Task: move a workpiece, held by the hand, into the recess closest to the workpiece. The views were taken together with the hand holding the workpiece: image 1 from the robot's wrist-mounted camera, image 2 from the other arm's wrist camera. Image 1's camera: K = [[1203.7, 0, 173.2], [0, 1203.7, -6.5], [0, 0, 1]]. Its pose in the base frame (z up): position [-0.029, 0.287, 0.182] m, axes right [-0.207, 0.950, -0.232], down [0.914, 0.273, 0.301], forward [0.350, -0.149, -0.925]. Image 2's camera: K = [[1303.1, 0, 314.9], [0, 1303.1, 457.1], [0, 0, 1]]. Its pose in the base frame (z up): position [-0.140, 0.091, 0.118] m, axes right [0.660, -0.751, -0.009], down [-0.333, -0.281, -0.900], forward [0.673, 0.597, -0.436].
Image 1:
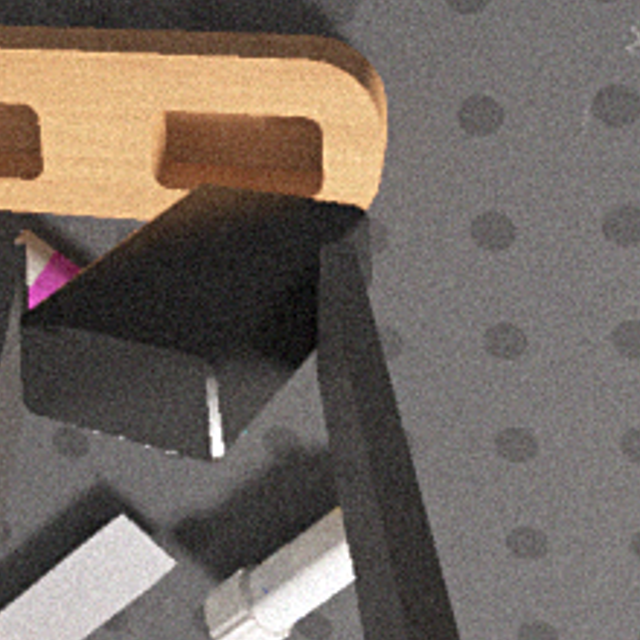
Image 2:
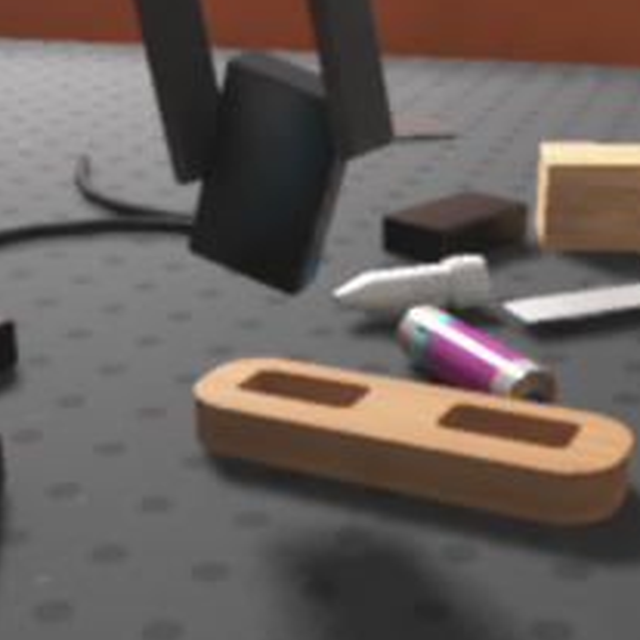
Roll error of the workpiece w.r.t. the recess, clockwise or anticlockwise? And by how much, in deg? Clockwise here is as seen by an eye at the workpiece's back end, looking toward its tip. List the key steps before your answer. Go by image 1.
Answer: Across its tip, its midline runs from (279, 196) to (285, 269)
Matched to the recess, that would run from (282, 196) to (282, 269)
So it's rolled about 4° anticlockwise
Final answer: Anticlockwise, 4°
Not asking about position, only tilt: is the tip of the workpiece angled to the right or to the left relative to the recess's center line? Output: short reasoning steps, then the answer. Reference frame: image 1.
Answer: Tip at (282, 233)
30 mm back along its center line: (173, 332)
If it were straight, that would be at (245, 355)
The difference has a component of 75.0 px to the left
At about 8.39 px/mm, that's 75.0 / 8.39 = 8.9 mm
Its back end leans asin(8.9 / 30) = 17° that way, so its tip points to the right
Final answer: Right
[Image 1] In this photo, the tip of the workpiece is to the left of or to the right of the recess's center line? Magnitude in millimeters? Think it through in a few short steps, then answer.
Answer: Tip at (282, 233), recess at (235, 153)
Gap along the axis ≈ 27.6 mm
Pushed straight in, it lands at (307, 151)
Its miss has a component of 66.5 px to the right
Scale that way ≈ 6.12 px/mm
Offset = 66.5 / 6.12 = 10.9 mm
Final answer: Right, 10.9 mm
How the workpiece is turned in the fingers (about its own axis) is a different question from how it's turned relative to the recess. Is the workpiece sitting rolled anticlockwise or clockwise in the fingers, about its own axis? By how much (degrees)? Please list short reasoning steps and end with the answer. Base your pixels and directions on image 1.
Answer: Across its tip, its midline runs from (279, 196) to (285, 269)
Square in the fingers, that would run from (283, 196) to (281, 269)
So it's rolled about 6° anticlockwise
Final answer: Anticlockwise, 6°
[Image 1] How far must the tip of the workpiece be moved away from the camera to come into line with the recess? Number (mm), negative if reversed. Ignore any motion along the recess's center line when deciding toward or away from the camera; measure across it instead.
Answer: 5.2
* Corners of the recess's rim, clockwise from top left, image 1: (148, 109), (322, 117), (324, 199), (153, 188)
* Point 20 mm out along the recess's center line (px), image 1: (211, 210)
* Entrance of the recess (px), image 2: (303, 388)
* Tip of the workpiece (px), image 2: (251, 265)
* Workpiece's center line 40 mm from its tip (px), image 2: (293, 95)
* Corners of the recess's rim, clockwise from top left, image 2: (232, 388), (262, 367), (375, 387), (348, 410)
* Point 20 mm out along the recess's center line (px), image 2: (302, 304)
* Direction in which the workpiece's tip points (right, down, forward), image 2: [-0.24, 0.78, 0.57]
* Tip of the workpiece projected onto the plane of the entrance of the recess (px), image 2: (254, 381)
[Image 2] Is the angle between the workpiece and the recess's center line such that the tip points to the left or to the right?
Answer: Left
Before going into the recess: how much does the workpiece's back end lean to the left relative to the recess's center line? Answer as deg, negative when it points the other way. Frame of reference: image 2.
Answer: -14
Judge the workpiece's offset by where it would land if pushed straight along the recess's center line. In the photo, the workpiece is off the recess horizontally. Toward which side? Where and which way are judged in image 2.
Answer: The left side
